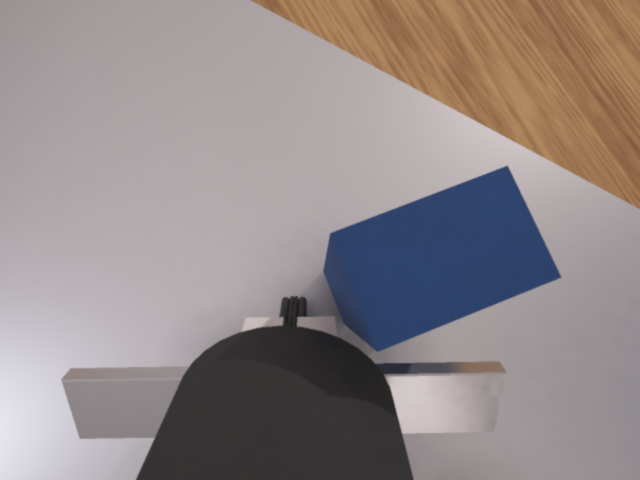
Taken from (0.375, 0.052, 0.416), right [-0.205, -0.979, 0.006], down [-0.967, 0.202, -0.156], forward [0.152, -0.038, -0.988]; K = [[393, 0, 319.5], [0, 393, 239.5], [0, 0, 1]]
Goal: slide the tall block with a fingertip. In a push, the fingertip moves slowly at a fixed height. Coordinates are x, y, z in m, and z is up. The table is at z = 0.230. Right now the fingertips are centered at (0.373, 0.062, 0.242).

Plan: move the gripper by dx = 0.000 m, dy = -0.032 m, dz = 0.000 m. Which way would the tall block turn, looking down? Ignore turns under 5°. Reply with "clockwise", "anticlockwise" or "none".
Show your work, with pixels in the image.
The push goes from (294, 312) to (366, 297).
In the image, it goes mostly right.
The center of mass is at (396, 273). Projected to the push's height, it's at (378, 279).
The push's line passes below the center of mass.
Pushing right, below the center of mass, turns it counterclockwise.
Answer: anticlockwise

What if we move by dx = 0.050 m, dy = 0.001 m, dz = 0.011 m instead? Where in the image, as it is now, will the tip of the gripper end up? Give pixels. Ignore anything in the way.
(267, 197)
